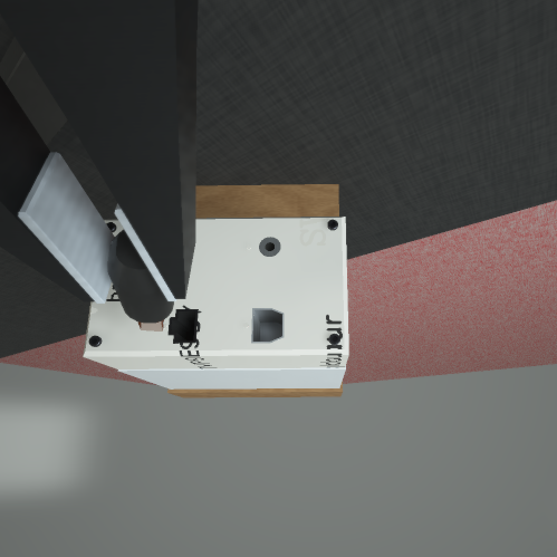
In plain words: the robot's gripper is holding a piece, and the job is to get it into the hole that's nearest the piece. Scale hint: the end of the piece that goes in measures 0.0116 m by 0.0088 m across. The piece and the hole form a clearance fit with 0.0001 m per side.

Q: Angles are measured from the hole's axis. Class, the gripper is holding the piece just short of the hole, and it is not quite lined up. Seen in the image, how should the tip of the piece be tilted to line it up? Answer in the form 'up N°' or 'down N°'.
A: up 2°

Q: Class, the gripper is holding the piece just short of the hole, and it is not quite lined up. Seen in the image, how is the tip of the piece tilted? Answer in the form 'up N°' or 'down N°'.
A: down 2°

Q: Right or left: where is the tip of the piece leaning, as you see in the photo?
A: left

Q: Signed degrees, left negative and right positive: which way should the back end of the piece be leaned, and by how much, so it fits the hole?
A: -20°

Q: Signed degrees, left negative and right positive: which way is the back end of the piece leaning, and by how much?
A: +20°

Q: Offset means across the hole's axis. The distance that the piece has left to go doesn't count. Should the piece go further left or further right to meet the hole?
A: right

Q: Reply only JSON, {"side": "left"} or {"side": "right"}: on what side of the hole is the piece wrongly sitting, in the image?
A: {"side": "left"}

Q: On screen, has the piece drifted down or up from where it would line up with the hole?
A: Down
